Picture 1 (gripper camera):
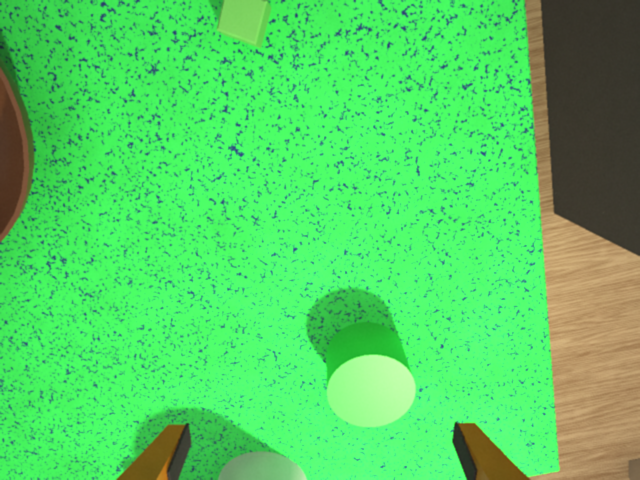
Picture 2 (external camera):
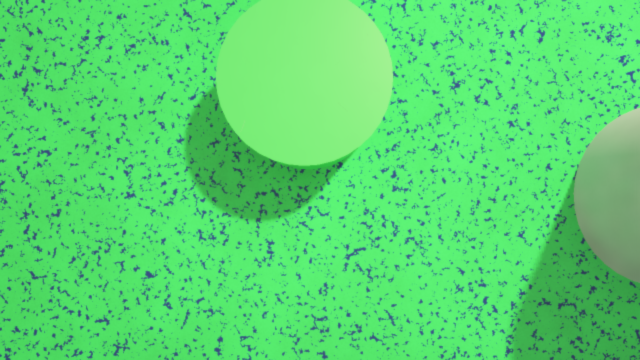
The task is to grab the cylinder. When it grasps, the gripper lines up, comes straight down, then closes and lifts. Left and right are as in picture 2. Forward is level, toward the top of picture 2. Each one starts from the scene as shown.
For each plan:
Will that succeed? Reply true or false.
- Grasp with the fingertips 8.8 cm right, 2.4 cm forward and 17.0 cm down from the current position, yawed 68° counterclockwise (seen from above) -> false
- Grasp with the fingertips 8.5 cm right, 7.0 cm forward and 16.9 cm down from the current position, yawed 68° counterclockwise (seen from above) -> true
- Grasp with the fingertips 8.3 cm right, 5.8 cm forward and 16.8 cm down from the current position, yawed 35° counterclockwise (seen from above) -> true
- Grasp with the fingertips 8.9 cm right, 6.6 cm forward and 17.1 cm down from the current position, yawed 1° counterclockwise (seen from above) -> true
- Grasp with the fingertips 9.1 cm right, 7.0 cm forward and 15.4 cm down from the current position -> true
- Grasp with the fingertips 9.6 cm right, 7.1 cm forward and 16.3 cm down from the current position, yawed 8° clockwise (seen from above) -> true
